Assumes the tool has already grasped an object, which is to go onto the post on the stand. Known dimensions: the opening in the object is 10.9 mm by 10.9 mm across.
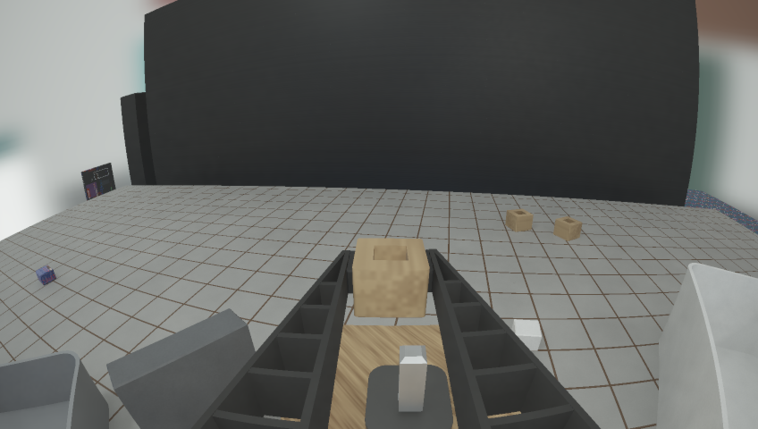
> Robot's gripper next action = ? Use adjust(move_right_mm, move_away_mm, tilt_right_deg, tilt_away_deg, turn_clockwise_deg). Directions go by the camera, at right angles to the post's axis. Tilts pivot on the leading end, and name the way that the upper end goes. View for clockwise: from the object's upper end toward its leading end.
adjust(9.1, 0.4, -2, 0, 1)
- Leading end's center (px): [389, 298]
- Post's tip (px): [413, 350]
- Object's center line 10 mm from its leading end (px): [390, 273]
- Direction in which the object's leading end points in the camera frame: [-0.01, 0.94, 0.33]
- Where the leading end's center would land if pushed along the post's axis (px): [389, 351]
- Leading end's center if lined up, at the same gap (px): [415, 297]
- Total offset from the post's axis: 9 mm
